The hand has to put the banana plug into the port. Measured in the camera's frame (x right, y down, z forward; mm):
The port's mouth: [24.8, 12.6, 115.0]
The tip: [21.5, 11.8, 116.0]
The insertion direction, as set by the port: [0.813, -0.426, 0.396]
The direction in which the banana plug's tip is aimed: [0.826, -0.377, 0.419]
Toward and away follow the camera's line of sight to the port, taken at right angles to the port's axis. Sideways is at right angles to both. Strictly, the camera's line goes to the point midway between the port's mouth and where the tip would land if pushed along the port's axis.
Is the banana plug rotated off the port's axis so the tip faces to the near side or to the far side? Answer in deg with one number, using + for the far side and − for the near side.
+2.0

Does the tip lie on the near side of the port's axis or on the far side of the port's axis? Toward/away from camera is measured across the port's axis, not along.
far side

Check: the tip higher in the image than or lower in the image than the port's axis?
higher

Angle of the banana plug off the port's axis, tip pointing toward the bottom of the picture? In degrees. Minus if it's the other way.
+2.4
